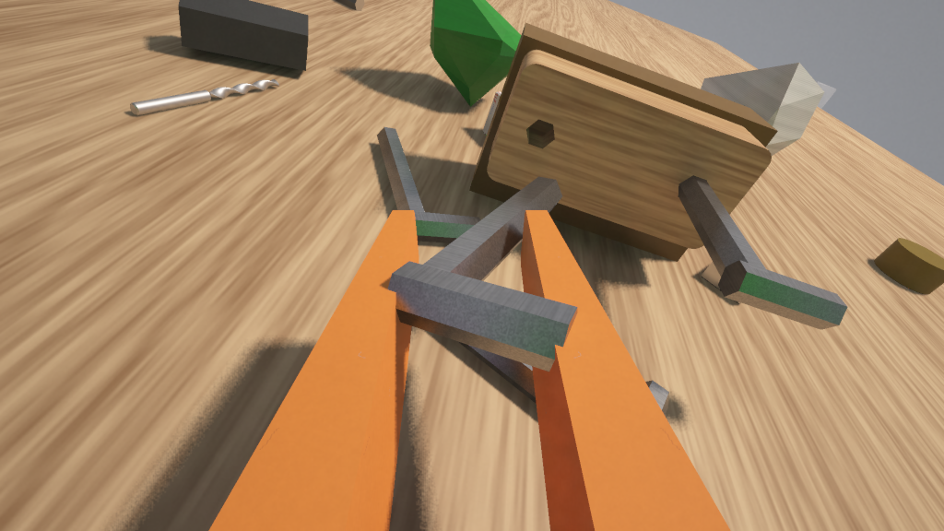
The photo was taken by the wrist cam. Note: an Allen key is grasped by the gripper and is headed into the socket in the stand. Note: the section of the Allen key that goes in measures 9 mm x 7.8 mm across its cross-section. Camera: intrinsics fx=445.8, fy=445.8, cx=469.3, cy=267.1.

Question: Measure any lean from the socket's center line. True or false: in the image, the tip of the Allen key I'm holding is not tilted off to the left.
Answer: True

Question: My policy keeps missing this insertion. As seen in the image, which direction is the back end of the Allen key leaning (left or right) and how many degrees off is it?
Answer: Left, 17 degrees

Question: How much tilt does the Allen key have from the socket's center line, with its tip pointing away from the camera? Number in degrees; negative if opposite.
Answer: 12

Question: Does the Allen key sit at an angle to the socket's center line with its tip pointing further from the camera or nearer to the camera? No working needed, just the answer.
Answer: Further

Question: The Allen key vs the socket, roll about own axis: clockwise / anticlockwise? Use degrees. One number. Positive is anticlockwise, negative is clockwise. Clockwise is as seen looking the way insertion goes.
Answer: 17

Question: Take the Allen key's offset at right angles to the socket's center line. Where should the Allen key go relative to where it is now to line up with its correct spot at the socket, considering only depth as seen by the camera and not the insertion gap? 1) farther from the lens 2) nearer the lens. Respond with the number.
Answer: 2

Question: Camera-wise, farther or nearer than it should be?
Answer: Farther
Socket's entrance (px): (540, 134)
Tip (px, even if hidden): (545, 192)
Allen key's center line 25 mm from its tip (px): (510, 224)
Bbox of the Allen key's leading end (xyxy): [531, 178, 560, 206]
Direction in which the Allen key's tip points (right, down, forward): [0.43, -0.39, 0.81]
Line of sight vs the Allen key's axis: 22°
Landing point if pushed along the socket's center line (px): (544, 144)
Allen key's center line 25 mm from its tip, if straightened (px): (547, 248)
